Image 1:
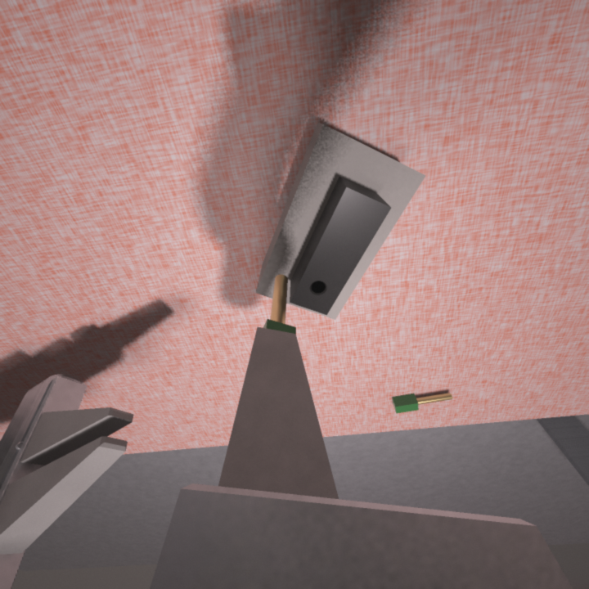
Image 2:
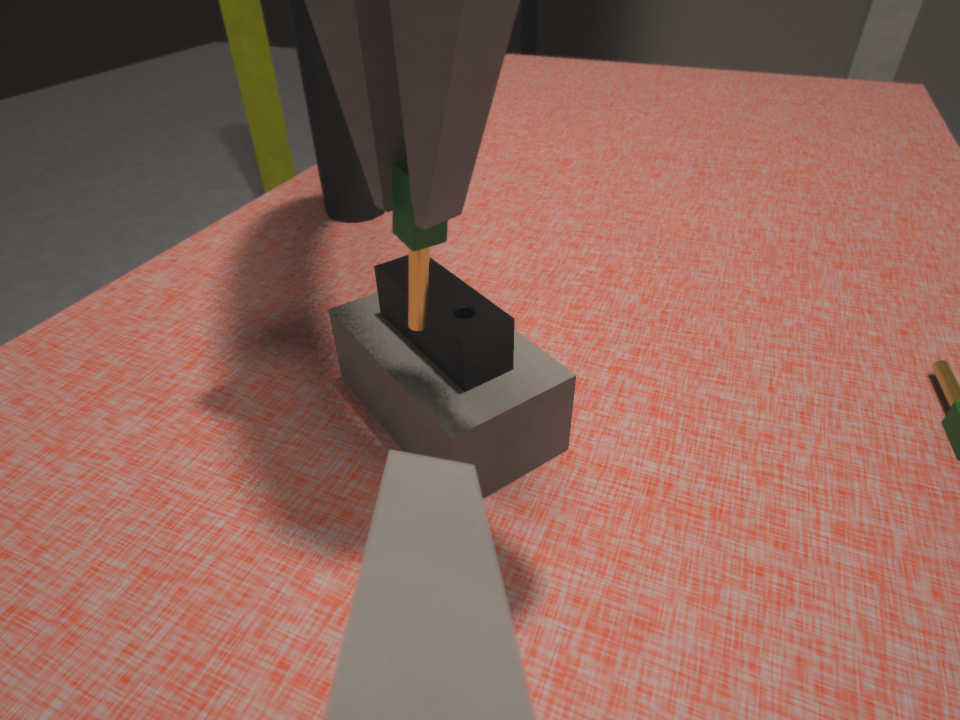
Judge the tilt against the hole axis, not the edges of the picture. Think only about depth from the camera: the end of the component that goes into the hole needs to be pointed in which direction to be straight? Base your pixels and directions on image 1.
Away from the camera
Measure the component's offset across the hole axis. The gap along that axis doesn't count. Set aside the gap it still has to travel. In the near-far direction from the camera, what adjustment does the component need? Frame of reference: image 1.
Move it farther from the camera.
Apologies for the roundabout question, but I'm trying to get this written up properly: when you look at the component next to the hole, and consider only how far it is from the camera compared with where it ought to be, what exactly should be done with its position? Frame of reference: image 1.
Move it farther from the camera
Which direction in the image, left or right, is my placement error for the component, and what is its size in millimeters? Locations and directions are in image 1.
Left, 21.1 mm
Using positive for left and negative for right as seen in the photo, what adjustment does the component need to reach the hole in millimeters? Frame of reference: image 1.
-21.1 mm
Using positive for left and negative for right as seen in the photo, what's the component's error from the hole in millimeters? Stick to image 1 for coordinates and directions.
+21.1 mm
